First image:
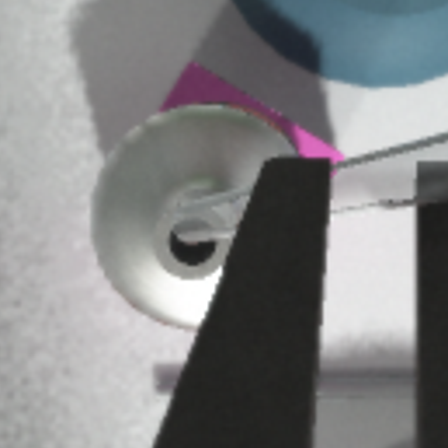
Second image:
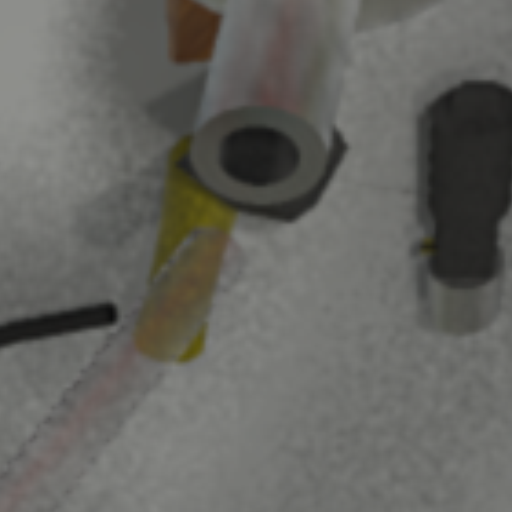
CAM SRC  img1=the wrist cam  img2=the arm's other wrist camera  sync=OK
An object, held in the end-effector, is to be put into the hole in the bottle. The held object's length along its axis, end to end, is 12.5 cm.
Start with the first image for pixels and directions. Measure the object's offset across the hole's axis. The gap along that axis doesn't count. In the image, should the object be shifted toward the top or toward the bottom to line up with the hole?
Toward the bottom

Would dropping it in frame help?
Yes

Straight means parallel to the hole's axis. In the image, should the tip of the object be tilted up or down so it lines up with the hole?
up

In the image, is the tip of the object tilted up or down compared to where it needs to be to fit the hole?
down

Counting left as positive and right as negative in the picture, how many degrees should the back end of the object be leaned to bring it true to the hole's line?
20.0°

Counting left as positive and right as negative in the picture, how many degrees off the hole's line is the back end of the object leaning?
-20.0°
